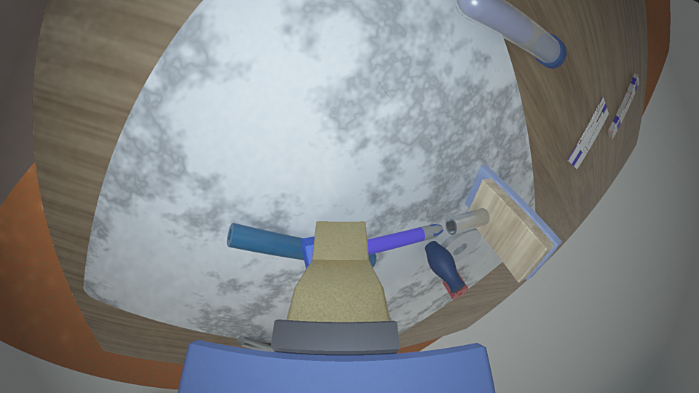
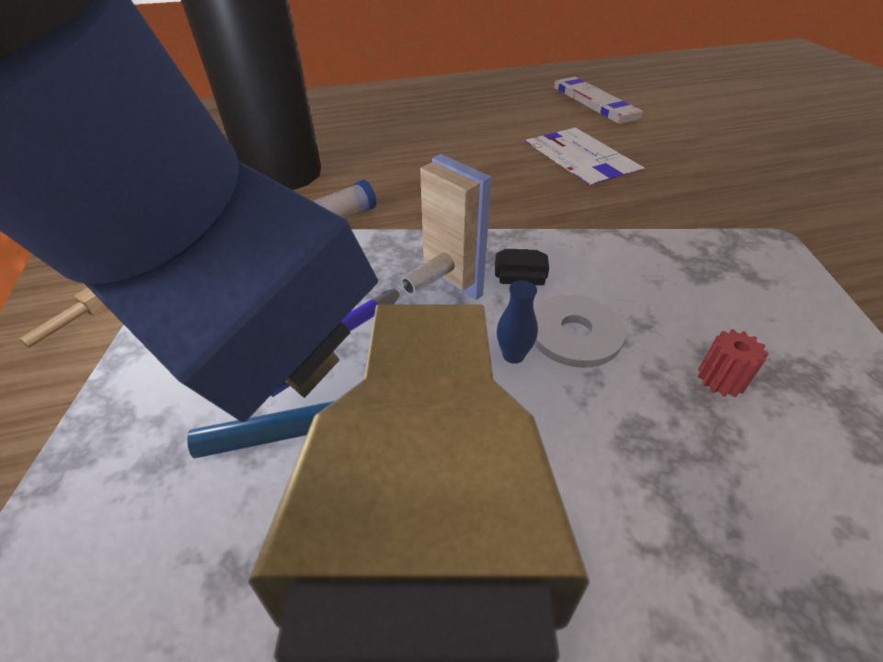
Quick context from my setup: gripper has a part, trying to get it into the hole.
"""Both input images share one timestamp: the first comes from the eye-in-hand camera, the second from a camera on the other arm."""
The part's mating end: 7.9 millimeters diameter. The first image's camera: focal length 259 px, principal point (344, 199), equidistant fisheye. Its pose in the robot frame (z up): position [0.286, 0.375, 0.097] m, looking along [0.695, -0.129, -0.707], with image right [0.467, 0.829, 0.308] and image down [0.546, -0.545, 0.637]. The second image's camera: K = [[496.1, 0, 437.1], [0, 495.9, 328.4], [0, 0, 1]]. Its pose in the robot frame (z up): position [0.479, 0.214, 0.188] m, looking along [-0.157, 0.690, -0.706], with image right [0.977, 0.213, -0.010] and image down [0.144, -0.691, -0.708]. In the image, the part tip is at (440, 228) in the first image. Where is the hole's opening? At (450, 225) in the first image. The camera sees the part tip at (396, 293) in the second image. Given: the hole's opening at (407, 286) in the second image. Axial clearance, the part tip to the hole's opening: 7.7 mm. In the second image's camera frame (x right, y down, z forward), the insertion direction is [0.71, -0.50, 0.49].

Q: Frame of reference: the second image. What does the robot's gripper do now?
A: It's lined up and straight, so push it straight in.
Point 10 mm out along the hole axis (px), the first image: (437, 229)
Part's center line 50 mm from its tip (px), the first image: (358, 249)
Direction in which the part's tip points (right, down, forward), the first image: [0.95, -0.16, 0.27]
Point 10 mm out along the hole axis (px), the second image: (393, 295)
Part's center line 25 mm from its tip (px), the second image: (356, 317)
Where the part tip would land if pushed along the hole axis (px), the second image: (407, 286)
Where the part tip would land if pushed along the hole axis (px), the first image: (450, 226)
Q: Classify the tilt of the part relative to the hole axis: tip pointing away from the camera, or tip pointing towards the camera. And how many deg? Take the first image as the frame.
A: 0°
